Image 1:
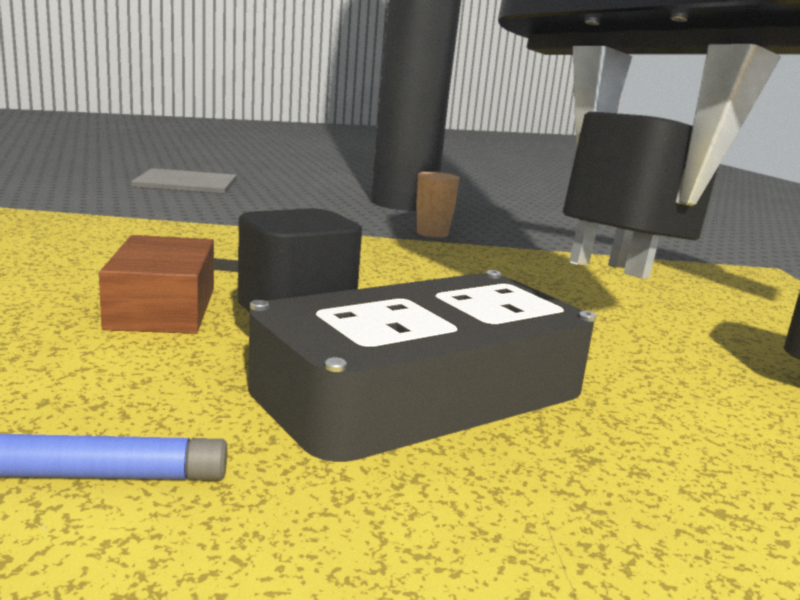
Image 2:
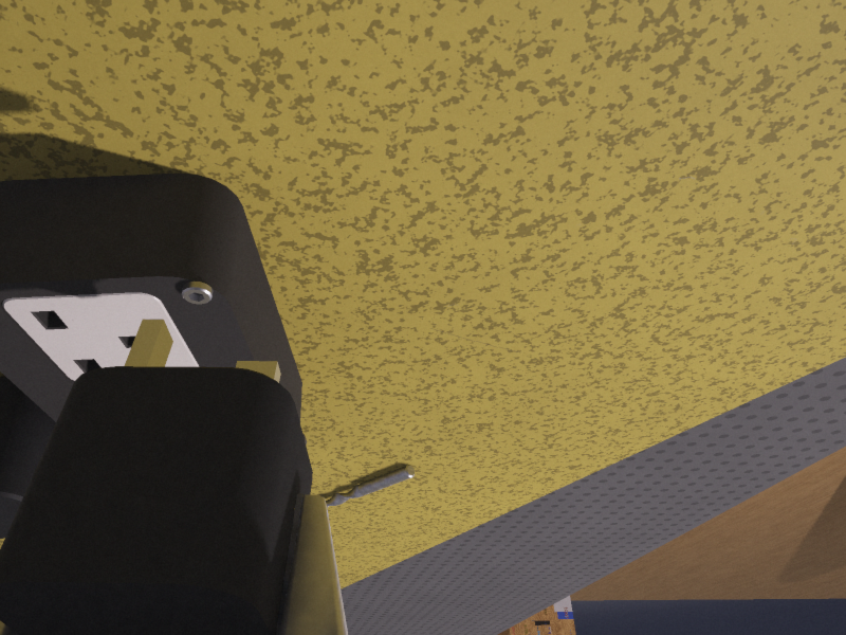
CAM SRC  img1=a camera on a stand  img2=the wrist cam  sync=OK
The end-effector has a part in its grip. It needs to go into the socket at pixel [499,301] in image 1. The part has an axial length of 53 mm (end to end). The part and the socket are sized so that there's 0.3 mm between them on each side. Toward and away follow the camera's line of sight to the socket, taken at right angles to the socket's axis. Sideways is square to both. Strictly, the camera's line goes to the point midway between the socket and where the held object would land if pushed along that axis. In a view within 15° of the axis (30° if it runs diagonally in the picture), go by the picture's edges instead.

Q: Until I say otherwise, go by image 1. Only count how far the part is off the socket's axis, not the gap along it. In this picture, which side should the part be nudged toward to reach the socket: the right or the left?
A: It should be nudged toward the left.

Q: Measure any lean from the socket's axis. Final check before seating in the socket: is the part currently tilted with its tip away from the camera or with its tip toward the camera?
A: It is tilted with its tip 9.4° toward the camera.

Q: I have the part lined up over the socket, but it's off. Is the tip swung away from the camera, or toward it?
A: Toward the camera.

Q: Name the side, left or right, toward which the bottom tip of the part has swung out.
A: left

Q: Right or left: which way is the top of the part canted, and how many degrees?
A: Right, 3.3 degrees

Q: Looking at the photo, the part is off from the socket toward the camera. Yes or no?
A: Yes

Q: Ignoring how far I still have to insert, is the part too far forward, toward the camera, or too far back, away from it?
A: It's too far forward.
